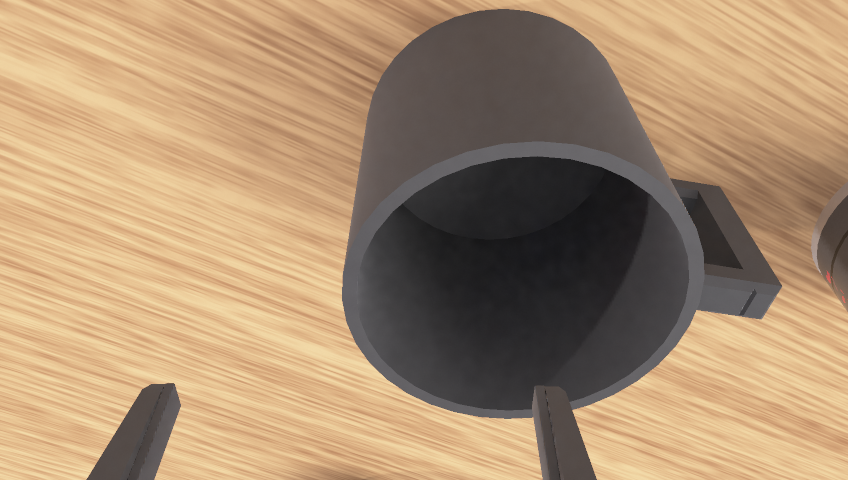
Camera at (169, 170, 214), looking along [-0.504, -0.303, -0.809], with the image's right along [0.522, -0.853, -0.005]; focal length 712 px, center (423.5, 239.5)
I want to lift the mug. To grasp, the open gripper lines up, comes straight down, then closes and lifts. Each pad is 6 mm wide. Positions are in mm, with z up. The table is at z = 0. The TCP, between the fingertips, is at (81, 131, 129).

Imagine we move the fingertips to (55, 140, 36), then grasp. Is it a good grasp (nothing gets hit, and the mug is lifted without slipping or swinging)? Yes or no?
Yes

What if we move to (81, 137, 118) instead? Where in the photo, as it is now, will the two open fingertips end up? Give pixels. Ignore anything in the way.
(167, 335) and (501, 337)

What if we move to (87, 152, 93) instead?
(141, 203) and (448, 204)

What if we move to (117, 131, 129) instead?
(263, 251) and (679, 254)
